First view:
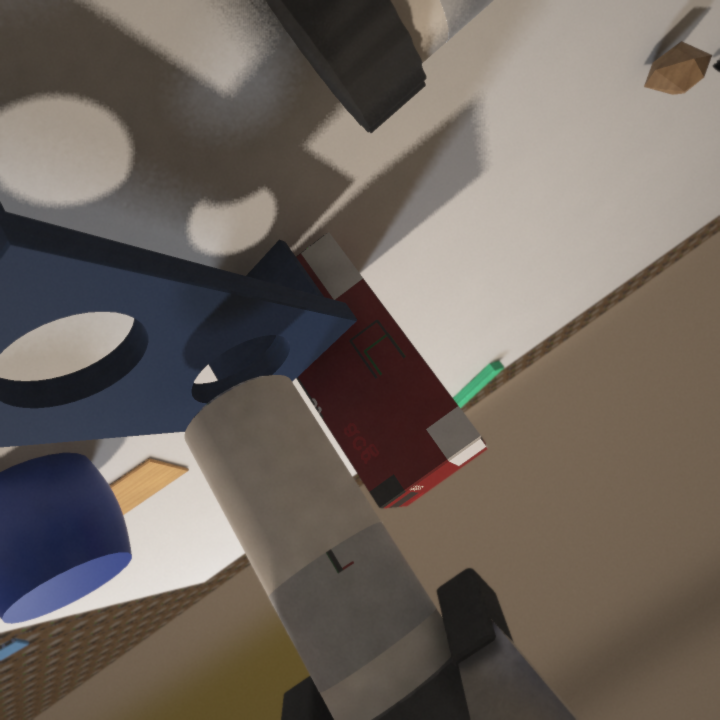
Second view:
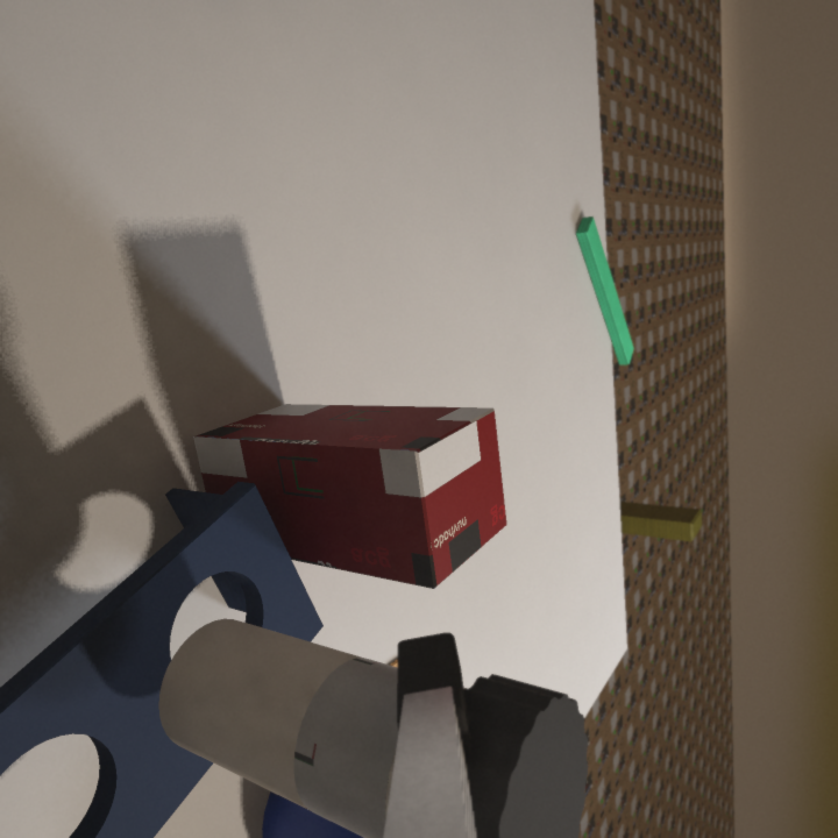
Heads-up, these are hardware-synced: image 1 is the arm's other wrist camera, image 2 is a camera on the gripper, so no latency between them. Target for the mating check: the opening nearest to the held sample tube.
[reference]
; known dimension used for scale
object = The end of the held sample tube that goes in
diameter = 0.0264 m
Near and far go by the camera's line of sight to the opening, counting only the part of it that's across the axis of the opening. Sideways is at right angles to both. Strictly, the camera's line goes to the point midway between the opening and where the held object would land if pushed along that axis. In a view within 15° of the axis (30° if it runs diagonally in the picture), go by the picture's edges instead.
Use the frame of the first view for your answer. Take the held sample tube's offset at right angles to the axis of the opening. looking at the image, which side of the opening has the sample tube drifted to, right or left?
left
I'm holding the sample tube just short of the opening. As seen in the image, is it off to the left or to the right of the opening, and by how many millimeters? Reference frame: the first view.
To the left, 5.3 mm
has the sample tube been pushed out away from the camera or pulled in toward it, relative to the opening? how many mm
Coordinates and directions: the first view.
pulled in toward the camera, 12.9 mm
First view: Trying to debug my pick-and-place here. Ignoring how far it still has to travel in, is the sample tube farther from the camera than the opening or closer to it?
Closer
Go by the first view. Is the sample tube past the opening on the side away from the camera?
No
